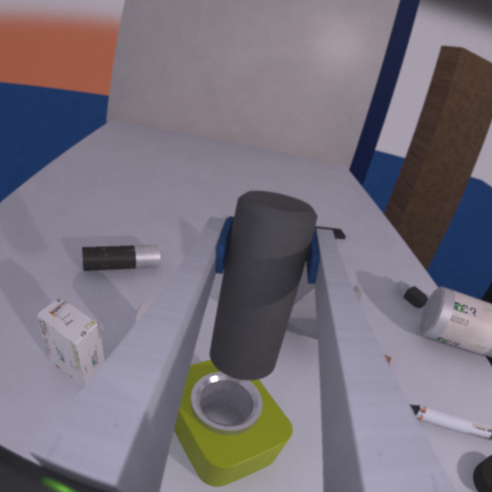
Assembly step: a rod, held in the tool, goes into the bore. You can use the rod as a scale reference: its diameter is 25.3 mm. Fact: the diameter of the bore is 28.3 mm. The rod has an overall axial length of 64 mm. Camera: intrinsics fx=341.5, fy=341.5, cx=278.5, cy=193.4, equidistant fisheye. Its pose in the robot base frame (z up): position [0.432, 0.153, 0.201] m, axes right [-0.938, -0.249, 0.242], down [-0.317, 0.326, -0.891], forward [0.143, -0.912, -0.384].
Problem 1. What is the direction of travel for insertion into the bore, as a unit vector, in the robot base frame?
[0.00, 0.00, -1.00]
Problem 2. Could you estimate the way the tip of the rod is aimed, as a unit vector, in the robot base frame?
[-0.07, 0.18, -0.98]
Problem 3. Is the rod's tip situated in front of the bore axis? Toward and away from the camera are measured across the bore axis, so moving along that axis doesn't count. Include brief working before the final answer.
Tip at (241, 361), bore at (227, 399)
Gap along the axis ≈ 53.6 mm
Pushed straight in, it lands at (223, 422)
Its miss has a component of 22.8 px toward the viewer
Scale that way ≈ 1.62 px/mm
Offset = 22.8 / 1.62 = 14.1 mm
Answer: yes
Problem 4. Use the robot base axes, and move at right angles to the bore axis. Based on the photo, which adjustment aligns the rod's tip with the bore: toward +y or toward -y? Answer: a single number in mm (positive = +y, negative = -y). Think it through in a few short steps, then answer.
Move to the right ≈ -1.4 mm, along [-0.99, -0.13, 0.00]
Move away from the viewer ≈ 14.1 mm, along [0.13, -0.99, 0.00]
y: -1.4 × -0.13 + 14.1 × -0.99 = -13.8 mm
Answer: -13.8
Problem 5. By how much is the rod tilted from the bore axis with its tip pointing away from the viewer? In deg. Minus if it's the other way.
-11
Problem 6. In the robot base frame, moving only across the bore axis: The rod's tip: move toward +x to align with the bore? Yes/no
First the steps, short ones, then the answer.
Move to the right ≈ -1.4 mm, along [-0.99, -0.13, 0.00]
Move away from the viewer ≈ 14.1 mm, along [0.13, -0.99, 0.00]
x: -1.4 × -0.99 + 14.1 × 0.13 = 3.2 mm
Answer: yes
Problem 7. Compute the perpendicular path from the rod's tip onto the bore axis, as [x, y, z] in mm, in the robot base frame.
[3.2, -13.8, 0.0]
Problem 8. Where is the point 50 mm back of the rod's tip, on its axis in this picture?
(269, 242)
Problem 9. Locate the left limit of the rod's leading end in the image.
(214, 353)
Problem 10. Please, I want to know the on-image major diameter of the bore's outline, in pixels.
55 px
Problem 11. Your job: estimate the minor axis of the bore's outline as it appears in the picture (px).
44 px
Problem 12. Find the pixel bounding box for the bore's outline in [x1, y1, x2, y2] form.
[199, 378, 254, 423]
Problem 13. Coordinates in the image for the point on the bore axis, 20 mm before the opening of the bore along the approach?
(233, 379)
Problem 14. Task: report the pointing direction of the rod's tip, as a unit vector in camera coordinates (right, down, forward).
[-0.22, 0.95, 0.21]
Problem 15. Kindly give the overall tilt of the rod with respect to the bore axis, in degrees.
11°
